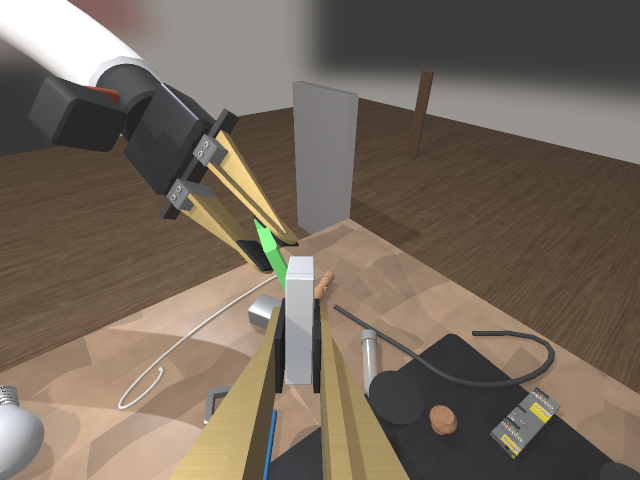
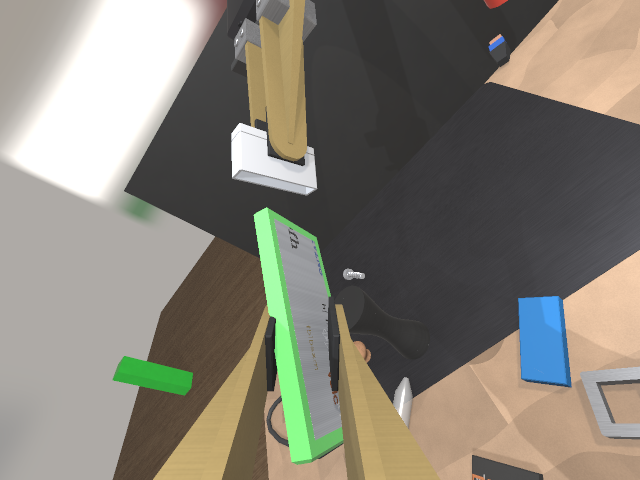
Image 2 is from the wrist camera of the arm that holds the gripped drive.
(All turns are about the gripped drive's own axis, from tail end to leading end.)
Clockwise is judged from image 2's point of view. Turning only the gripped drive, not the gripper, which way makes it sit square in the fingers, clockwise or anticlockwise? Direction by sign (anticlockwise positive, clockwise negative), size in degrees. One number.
-31
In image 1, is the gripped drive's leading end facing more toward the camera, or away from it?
Toward
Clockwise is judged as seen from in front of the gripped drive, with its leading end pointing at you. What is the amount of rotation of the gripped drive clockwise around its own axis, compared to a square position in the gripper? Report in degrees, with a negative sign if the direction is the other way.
31
